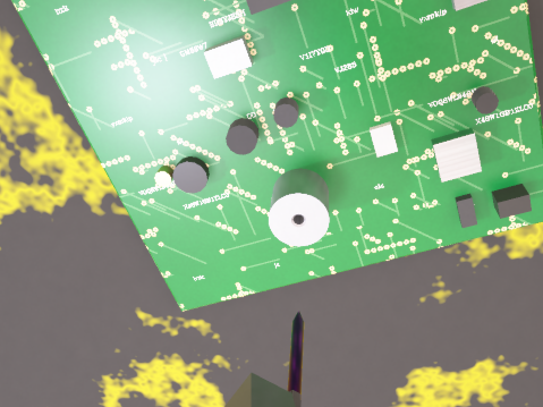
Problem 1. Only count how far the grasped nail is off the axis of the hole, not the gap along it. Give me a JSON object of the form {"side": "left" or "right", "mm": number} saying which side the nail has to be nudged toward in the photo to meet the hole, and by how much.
{"side": "left", "mm": 1}
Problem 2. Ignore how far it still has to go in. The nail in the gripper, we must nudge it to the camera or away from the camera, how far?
Away from the camera, 2 mm.
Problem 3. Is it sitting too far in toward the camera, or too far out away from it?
Too far in toward the camera
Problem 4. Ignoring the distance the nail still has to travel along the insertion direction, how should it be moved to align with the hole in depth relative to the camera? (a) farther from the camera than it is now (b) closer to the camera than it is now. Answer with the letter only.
a
